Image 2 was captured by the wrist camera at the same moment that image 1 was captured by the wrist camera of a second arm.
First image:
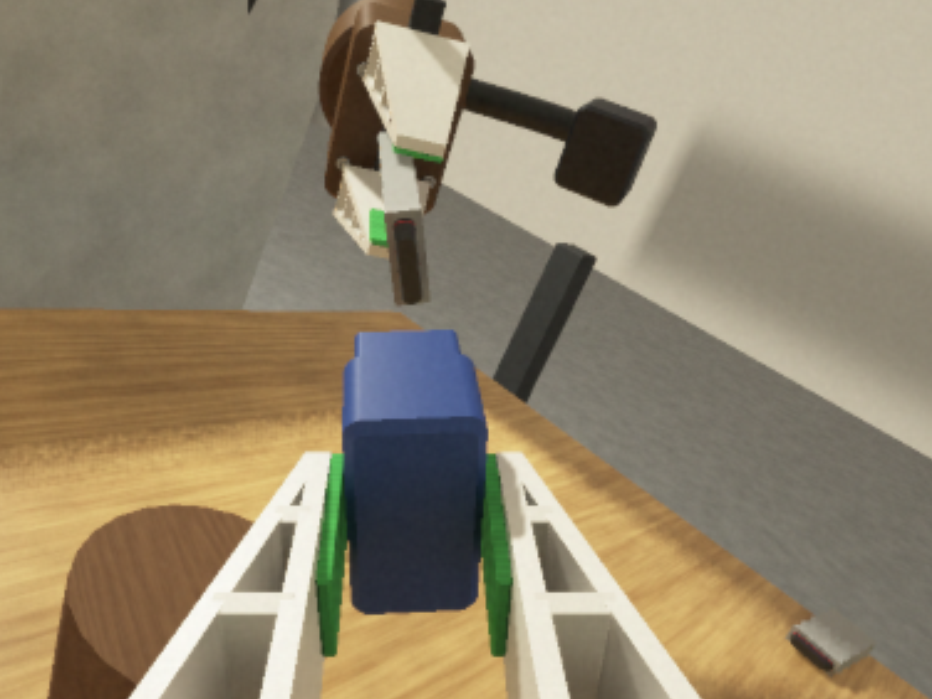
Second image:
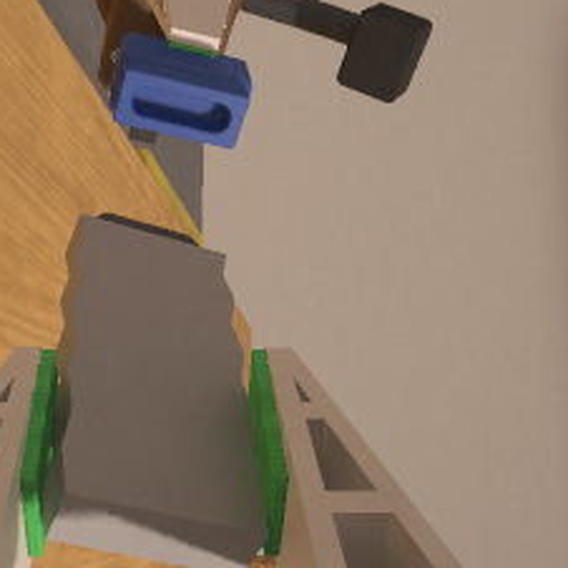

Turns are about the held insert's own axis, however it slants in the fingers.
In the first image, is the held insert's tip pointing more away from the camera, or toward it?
Toward

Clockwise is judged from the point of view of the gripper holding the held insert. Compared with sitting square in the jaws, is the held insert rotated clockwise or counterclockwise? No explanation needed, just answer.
Clockwise

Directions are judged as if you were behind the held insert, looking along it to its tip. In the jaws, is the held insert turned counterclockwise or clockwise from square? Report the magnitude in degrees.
Clockwise, 20 degrees

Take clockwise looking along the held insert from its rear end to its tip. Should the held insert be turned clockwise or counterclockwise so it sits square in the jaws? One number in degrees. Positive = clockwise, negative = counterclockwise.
-20
